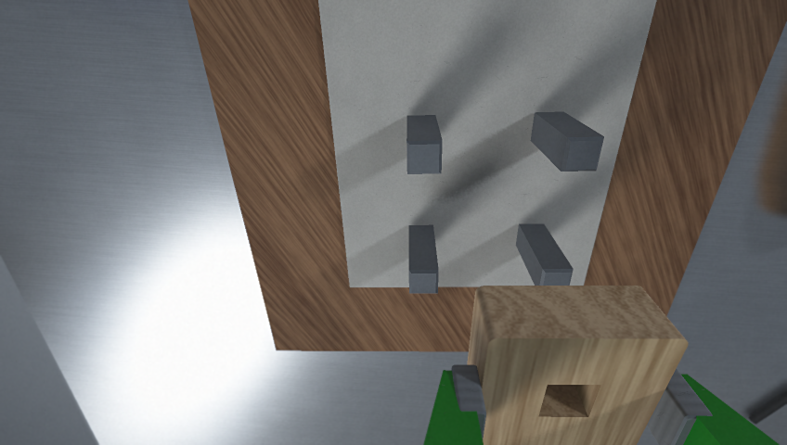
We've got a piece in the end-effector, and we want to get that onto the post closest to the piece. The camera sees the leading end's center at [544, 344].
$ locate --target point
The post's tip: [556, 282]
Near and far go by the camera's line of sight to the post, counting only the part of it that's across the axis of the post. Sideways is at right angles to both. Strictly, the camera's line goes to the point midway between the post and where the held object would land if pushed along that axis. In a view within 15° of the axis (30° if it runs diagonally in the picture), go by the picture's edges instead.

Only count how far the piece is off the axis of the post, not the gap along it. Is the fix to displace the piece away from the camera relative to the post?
Yes
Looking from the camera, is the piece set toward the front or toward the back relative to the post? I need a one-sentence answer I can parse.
It is set toward the front.
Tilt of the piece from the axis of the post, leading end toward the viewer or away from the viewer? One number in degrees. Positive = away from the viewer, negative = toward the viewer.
-1.5
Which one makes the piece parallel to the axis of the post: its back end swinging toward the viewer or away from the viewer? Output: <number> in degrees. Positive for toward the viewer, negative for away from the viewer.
1.5
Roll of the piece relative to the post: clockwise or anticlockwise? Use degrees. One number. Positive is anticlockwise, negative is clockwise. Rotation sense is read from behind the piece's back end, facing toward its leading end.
-0.8
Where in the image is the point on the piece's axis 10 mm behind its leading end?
[556, 371]
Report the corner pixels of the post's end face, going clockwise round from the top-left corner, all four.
[545, 272], [571, 272], [566, 292], [541, 292]
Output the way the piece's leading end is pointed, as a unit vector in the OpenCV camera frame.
[0.02, -0.50, 0.87]
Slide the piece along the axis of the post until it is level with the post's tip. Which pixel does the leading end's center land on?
[516, 275]
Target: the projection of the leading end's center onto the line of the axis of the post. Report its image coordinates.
[595, 352]
